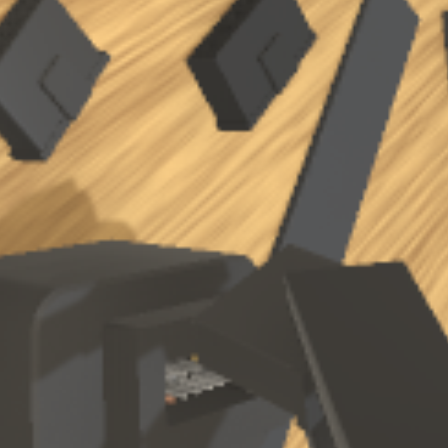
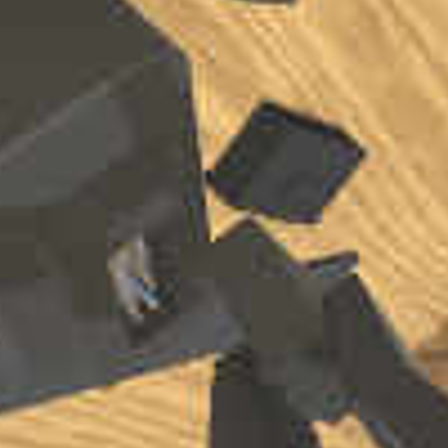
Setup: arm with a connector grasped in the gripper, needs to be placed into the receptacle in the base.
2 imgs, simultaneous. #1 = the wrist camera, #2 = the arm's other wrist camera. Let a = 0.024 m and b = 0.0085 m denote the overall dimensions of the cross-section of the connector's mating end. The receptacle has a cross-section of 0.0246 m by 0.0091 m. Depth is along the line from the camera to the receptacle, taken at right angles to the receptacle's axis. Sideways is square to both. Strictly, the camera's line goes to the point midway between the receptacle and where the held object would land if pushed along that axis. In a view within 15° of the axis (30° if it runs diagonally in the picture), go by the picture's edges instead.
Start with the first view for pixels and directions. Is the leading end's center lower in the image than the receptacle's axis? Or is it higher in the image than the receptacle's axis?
higher

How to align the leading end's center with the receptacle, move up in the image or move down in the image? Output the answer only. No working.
down

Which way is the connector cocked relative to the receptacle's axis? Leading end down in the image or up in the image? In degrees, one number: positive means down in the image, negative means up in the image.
-12.8

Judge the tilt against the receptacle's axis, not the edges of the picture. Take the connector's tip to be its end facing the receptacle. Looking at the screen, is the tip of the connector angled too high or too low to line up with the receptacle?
Too high

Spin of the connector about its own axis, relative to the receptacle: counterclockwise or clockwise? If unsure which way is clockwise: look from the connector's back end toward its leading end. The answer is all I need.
counterclockwise
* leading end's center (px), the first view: (245, 301)
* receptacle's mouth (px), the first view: (218, 379)
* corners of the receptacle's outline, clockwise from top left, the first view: (164, 363), (264, 335), (267, 394), (166, 428)
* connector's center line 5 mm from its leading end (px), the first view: (272, 313)
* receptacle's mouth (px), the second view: (147, 288)
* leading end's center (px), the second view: (256, 264)
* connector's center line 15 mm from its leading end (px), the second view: (310, 354)
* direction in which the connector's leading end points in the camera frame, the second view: [-0.42, -0.78, 0.47]
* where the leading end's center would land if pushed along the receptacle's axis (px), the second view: (221, 228)
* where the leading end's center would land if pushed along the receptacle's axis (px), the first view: (208, 295)

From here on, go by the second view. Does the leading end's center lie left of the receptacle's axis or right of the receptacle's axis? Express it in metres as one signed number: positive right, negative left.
0.0126

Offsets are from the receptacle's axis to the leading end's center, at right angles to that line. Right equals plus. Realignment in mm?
-12.6 mm
